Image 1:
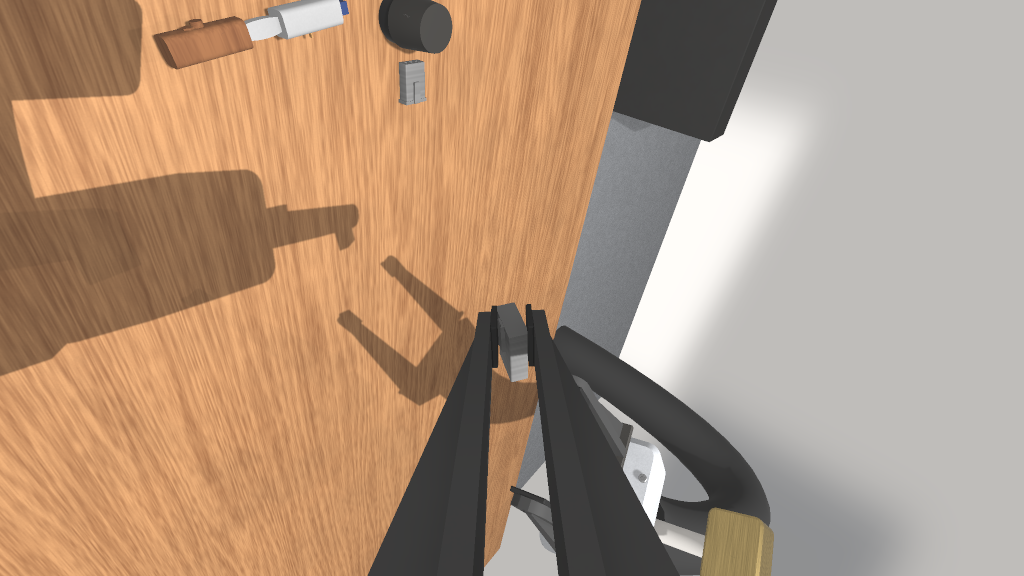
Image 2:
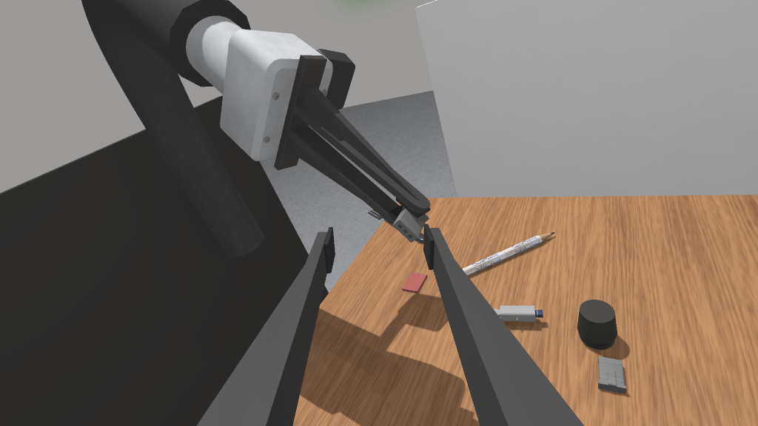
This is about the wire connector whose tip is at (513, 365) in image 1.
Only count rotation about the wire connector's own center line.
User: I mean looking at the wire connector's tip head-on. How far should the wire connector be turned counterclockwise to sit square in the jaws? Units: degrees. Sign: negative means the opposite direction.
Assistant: 16

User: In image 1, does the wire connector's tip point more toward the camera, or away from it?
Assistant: away
